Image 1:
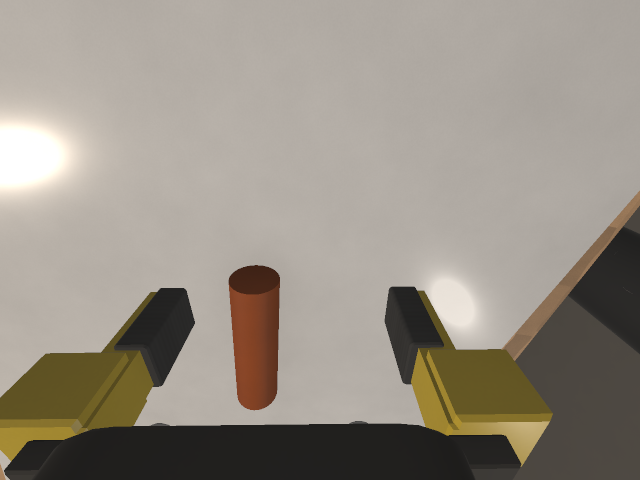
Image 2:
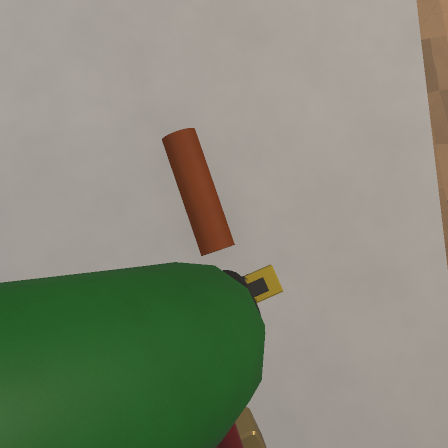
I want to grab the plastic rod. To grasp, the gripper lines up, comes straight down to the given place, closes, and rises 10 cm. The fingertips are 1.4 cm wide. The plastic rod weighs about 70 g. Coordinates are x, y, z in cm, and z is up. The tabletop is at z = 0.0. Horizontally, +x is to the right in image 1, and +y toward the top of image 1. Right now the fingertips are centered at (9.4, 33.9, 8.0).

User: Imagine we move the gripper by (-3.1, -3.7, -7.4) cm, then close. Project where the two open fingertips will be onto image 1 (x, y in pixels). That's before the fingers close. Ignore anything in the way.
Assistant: (200, 274) and (307, 274)

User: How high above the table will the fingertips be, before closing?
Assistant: 0.6 cm

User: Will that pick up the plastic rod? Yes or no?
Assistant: Yes
